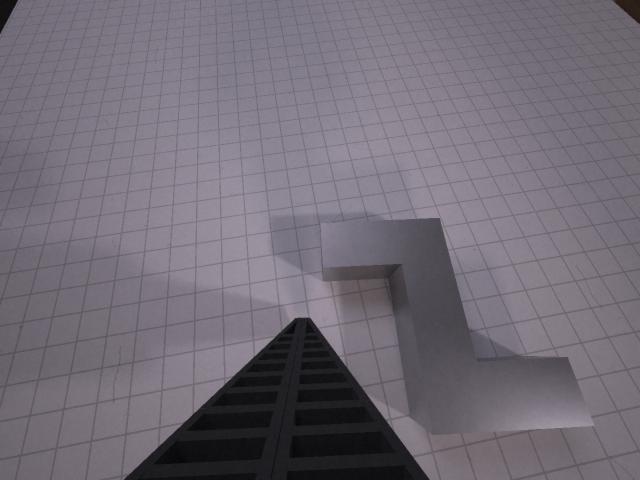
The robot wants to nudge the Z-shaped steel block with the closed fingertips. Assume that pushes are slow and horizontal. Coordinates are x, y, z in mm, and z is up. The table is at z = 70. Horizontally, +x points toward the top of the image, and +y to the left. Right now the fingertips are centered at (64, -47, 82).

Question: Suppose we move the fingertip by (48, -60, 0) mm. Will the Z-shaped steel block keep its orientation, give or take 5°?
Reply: No.

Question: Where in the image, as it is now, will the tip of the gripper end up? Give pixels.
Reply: (396, 253)
